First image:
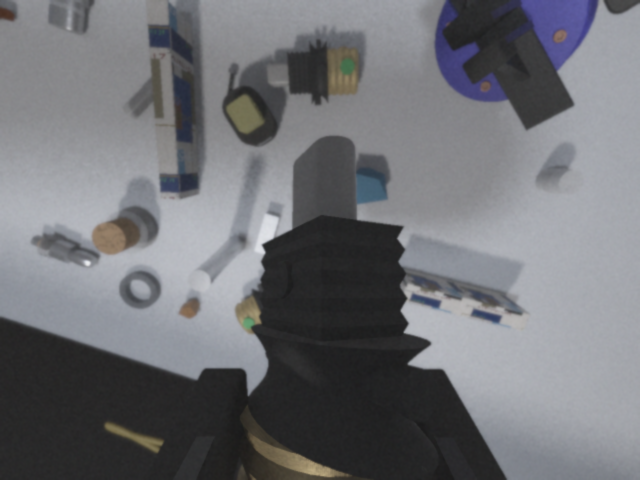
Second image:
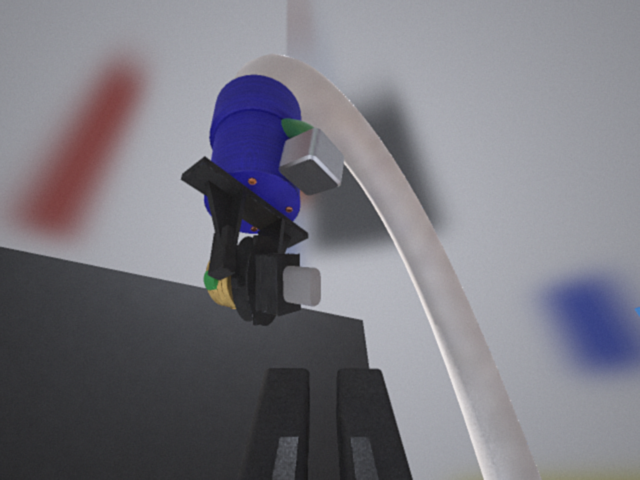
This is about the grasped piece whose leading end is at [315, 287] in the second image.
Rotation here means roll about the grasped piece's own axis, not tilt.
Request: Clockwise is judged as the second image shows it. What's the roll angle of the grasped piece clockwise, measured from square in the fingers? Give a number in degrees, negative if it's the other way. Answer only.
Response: -27.6
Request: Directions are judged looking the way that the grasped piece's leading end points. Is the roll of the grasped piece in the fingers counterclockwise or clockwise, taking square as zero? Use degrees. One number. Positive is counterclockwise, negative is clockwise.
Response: -27.6
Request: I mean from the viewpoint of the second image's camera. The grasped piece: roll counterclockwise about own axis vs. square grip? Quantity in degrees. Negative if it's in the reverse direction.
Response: +27.6
